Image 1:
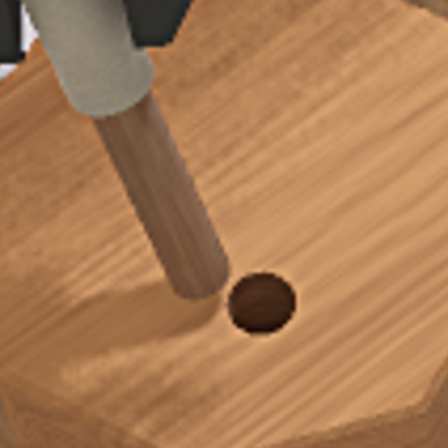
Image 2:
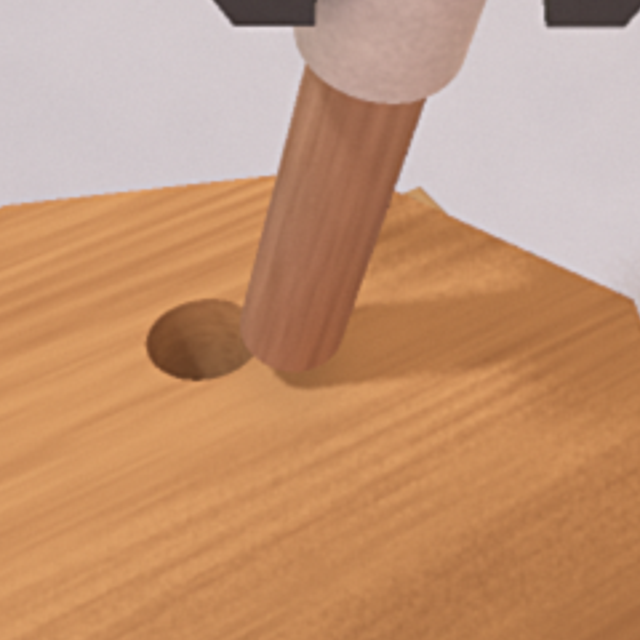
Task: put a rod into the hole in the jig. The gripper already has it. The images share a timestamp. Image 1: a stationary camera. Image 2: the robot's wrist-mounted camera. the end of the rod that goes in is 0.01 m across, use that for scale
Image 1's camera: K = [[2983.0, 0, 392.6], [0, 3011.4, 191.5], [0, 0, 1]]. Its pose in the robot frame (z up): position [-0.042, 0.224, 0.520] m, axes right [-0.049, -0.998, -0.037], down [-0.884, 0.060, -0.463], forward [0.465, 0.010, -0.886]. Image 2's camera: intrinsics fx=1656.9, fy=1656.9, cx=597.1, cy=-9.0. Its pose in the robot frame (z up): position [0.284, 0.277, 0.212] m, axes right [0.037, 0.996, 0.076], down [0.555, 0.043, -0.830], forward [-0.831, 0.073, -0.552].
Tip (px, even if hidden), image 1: (203, 280)
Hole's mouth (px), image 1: (261, 303)
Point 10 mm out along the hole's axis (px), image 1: (256, 275)
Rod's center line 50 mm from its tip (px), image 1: (104, 66)
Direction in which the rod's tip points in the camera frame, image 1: [0.25, 0.65, 0.72]
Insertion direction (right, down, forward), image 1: [0.04, 0.46, 0.89]
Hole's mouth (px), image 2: (203, 338)
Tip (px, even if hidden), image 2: (290, 332)
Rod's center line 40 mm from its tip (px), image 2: (365, 84)
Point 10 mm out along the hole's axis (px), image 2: (198, 264)
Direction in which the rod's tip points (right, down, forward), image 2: [-0.28, 0.64, 0.71]
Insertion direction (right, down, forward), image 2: [-0.08, 0.83, 0.55]
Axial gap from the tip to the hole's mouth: 4 mm
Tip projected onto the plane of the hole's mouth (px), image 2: (291, 361)
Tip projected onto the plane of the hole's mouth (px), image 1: (205, 291)

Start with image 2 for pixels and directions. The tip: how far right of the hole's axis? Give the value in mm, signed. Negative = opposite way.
+8

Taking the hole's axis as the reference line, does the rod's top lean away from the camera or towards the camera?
Towards

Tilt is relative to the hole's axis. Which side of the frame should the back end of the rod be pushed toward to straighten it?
Left

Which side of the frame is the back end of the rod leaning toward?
Right

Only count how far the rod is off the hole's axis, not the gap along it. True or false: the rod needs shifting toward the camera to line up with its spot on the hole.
False

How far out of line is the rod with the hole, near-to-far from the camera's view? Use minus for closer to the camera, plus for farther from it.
-4 mm
